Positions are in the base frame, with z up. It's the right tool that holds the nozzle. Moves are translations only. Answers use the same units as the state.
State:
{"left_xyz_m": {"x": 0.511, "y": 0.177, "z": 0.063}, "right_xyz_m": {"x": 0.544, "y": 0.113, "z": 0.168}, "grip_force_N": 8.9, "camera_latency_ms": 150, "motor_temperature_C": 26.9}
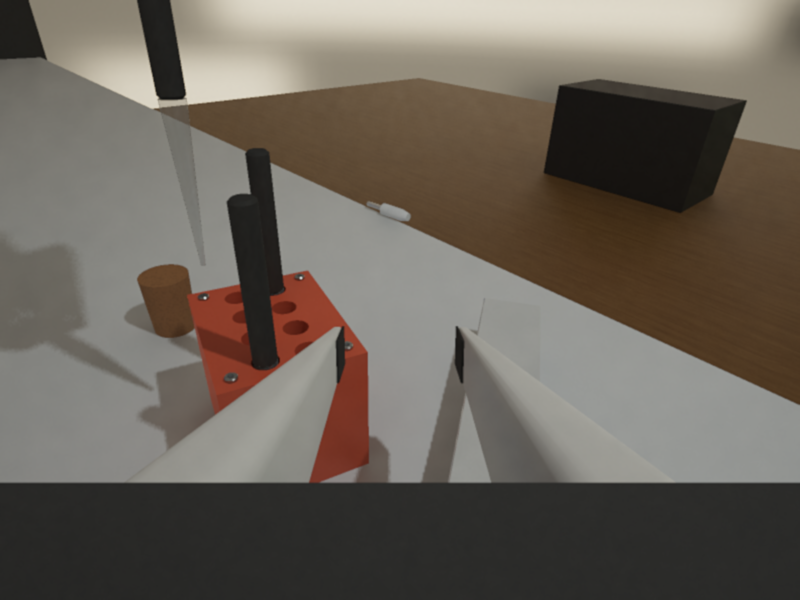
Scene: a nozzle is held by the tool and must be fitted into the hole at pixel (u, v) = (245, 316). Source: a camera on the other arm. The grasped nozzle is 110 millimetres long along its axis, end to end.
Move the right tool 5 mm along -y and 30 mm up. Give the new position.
{"x": 0.544, "y": 0.108, "z": 0.198}
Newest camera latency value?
150 ms
